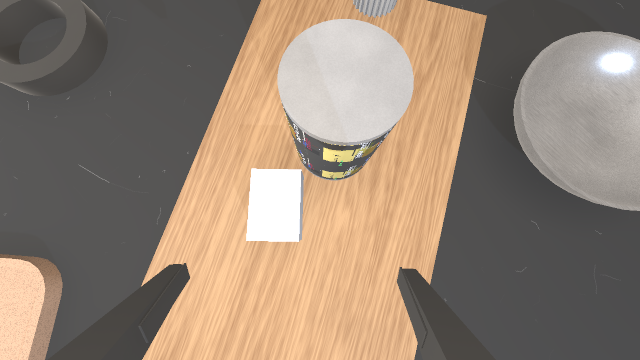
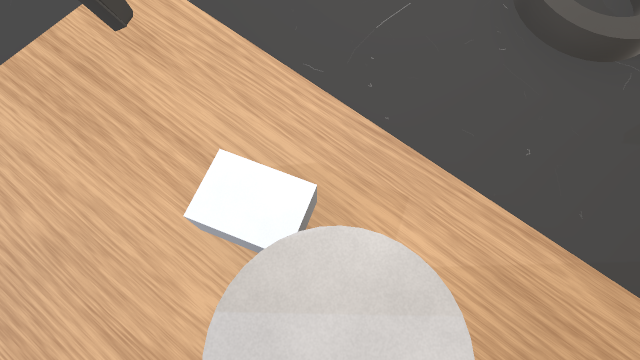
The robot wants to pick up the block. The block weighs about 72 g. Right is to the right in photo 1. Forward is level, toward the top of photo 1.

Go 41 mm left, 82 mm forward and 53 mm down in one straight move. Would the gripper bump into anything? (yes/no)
yes
